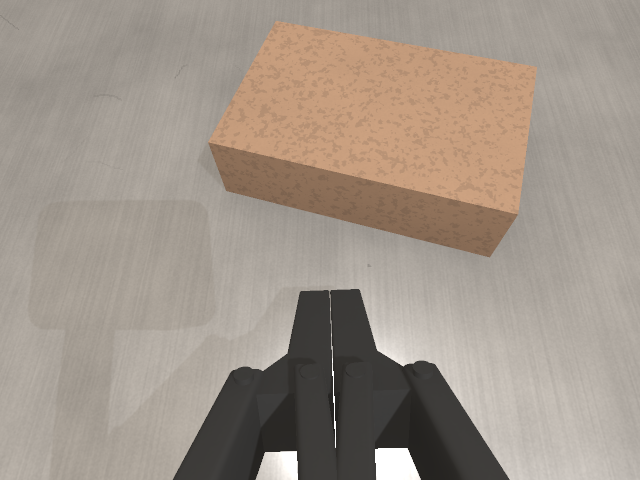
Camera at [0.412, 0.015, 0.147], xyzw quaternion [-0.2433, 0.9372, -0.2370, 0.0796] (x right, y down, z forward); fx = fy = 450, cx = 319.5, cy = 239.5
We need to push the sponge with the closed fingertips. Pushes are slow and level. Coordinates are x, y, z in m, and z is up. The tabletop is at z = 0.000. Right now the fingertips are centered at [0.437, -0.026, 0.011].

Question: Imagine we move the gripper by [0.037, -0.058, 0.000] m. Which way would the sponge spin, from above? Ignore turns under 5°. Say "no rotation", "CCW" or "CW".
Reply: CW
